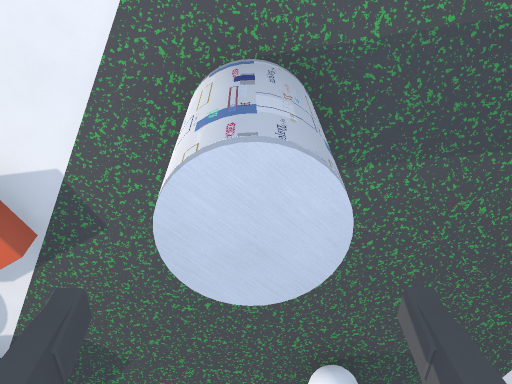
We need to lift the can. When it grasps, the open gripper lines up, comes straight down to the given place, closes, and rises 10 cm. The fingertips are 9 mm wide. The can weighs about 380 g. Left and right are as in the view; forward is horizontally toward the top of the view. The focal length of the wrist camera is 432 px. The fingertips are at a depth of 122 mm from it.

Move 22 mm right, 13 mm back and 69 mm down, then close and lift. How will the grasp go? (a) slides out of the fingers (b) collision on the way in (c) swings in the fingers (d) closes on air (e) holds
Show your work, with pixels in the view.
Open fingertips: (195, 208) and (396, 208)
Their height above the table: 81 mm
Way in: a finger hits the can at (167, 259).
Answer: b

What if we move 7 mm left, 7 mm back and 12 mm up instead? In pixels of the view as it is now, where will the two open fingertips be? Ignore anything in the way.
(53, 355) and (382, 353)

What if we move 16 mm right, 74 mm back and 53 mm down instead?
(189, 334) and (373, 333)
